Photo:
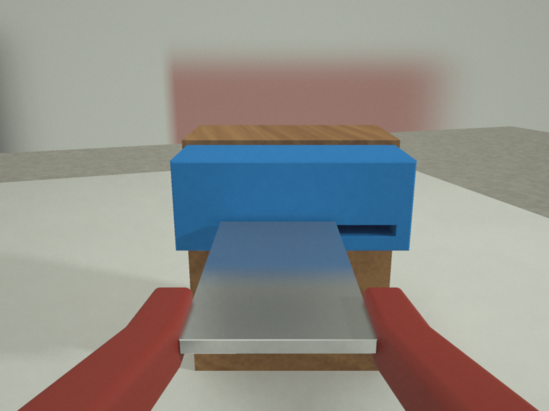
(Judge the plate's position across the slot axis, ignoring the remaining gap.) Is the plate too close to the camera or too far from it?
Too close
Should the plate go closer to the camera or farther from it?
Farther
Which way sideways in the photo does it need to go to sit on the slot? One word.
right
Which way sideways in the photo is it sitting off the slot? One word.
left
